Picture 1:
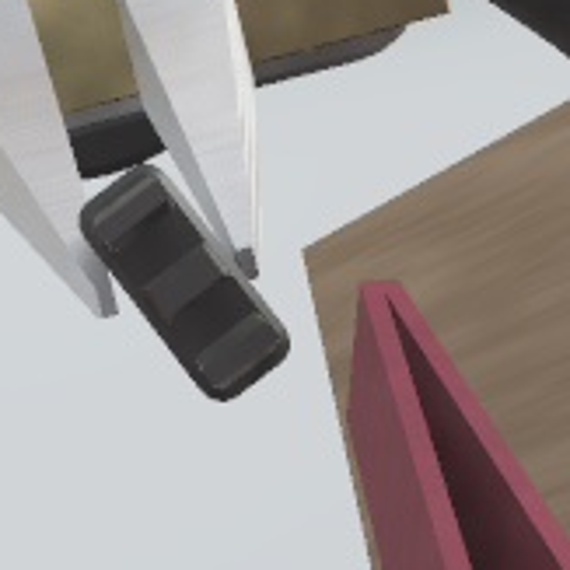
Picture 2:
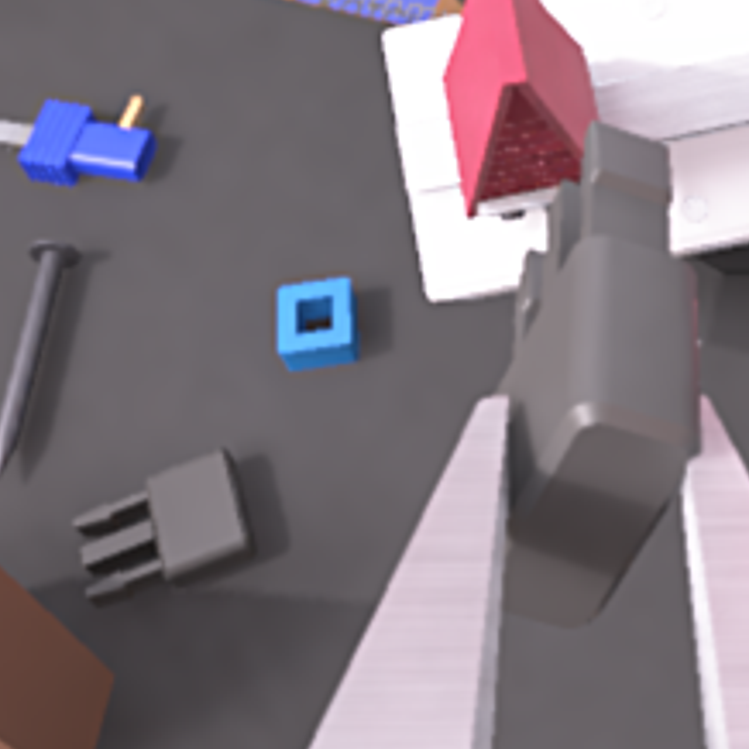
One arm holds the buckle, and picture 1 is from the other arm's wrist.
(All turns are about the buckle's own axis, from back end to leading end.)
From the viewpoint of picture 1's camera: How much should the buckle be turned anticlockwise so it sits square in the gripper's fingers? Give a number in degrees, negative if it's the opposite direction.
-23
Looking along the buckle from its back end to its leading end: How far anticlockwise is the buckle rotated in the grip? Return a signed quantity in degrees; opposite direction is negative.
-23
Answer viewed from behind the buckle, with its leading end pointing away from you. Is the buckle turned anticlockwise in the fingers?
no
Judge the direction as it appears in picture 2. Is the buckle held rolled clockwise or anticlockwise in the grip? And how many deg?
23° clockwise
